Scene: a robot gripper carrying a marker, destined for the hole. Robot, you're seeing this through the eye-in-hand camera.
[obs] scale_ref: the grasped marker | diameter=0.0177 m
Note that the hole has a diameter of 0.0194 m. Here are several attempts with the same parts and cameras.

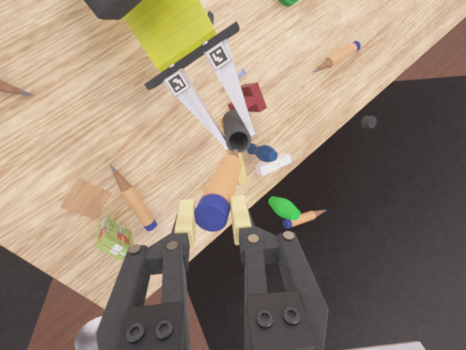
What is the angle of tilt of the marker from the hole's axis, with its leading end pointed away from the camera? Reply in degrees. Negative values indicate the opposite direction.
9
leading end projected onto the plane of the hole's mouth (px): (235, 145)

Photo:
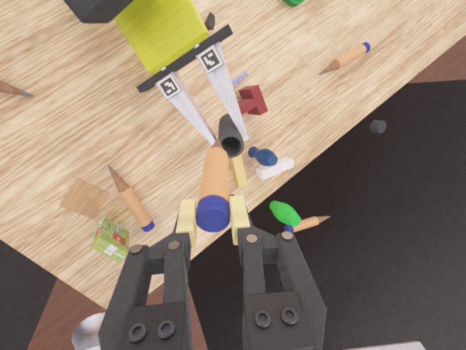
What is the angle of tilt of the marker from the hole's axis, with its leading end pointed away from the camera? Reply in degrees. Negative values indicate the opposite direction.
0
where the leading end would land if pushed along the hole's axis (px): (217, 137)

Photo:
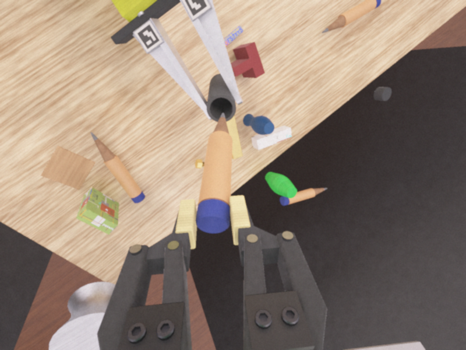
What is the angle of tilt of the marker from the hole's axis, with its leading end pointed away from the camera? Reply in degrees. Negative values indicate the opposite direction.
-8
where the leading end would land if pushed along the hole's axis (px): (223, 113)

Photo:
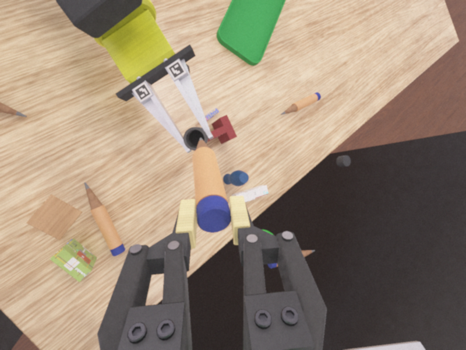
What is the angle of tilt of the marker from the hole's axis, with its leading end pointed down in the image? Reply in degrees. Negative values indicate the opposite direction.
-20
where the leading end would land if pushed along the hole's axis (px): (202, 137)

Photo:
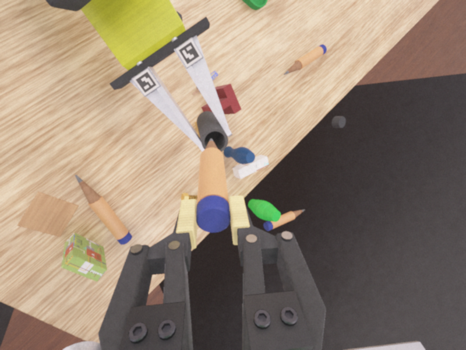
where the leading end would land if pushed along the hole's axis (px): (210, 138)

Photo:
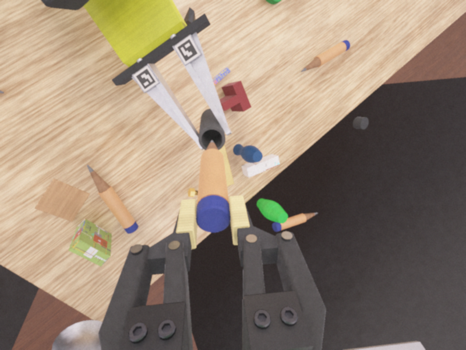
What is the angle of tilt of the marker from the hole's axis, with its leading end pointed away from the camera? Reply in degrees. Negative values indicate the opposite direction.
0
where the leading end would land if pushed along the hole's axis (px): (212, 140)

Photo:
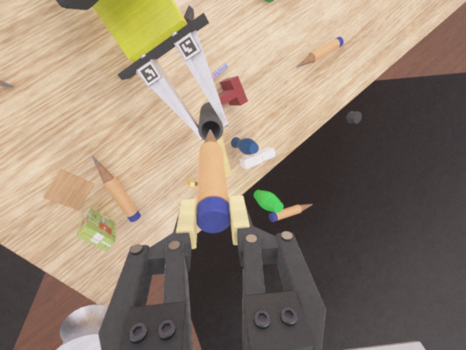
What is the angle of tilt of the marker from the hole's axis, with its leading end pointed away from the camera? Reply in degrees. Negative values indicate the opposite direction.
-5
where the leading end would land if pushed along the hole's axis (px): (210, 122)

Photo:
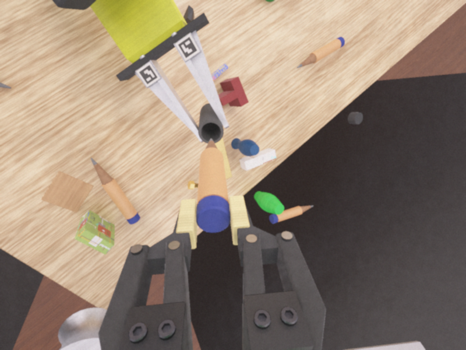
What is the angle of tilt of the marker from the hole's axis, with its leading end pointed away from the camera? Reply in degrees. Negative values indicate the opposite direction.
0
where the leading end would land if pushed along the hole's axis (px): (211, 132)
